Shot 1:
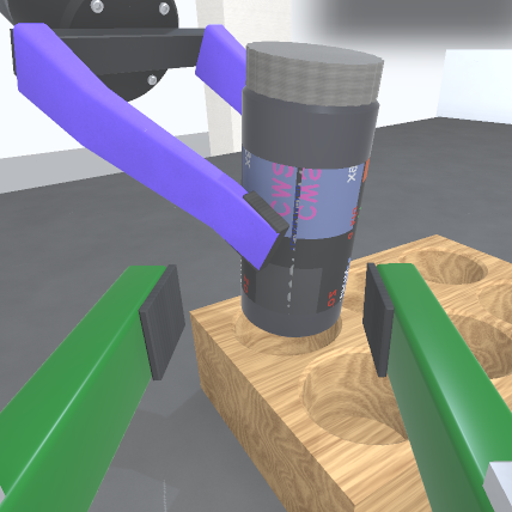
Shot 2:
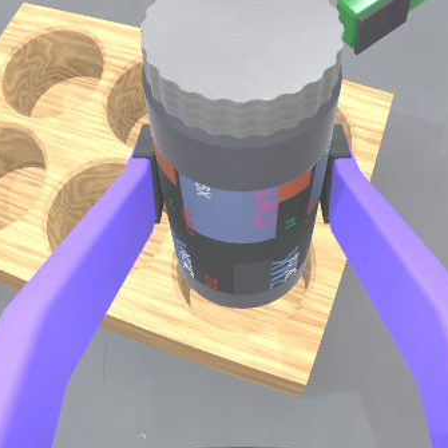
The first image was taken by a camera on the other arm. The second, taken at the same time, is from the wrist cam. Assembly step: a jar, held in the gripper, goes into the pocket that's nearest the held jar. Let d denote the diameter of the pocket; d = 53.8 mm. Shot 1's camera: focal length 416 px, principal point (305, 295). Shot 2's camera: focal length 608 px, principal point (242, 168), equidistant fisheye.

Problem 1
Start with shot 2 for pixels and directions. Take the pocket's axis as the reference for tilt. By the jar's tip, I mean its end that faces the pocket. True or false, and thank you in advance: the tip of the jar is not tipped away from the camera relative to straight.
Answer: True
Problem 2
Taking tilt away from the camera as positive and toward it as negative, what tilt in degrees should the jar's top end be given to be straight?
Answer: -7.5°
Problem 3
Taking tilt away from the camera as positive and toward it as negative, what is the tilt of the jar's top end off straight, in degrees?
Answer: +7.5°
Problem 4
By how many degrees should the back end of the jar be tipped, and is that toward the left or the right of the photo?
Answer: 3.6°, toward the left.
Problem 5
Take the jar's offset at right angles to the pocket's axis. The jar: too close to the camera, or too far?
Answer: Too far
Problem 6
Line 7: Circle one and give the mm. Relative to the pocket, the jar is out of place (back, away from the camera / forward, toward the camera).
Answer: Back, away from the camera, 3 mm
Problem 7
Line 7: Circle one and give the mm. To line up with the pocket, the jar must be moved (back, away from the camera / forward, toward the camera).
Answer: Forward, toward the camera, 3 mm
